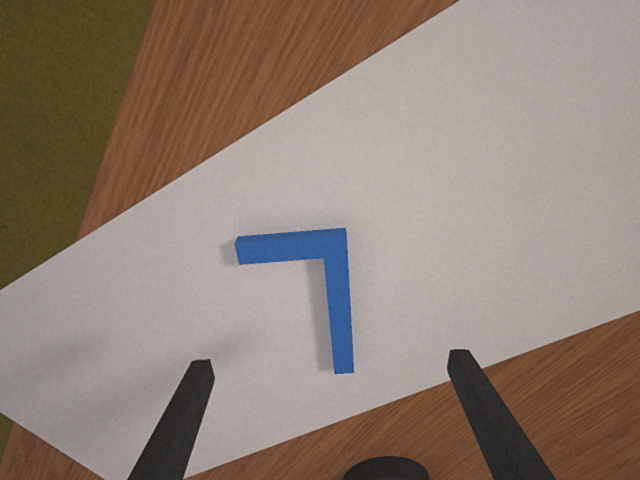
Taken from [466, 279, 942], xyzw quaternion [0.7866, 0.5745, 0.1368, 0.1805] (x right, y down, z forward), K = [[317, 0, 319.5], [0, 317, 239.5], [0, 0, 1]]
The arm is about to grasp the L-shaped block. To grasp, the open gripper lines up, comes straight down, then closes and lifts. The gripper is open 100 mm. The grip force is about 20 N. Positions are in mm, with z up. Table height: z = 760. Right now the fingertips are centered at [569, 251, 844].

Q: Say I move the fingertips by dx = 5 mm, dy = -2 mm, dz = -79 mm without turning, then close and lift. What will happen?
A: It's held firmly, and lifts cleanly.

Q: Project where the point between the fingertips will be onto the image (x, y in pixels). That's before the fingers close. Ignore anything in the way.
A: [324, 274]

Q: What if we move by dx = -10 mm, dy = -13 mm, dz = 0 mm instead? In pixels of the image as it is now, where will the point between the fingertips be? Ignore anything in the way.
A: [292, 353]

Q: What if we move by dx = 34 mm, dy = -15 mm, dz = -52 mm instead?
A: [319, 341]

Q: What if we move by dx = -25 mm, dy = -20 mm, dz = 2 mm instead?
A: [263, 335]

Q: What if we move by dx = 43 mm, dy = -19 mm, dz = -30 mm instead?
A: [317, 381]
